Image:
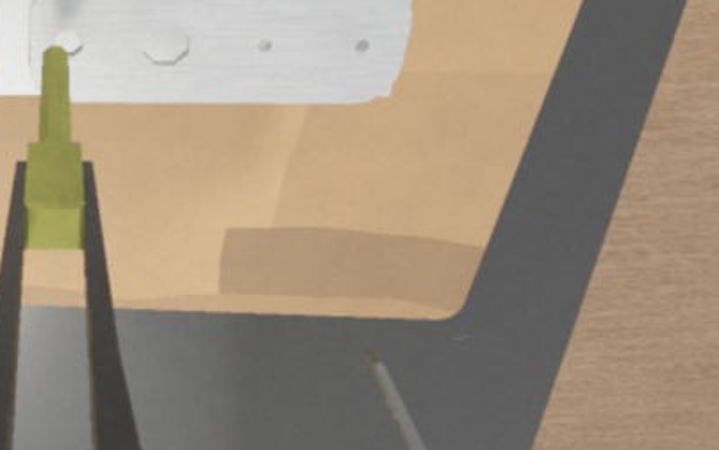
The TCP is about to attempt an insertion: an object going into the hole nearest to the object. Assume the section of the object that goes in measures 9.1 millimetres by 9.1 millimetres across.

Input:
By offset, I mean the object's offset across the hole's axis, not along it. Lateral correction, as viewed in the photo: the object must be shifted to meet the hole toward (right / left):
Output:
Right
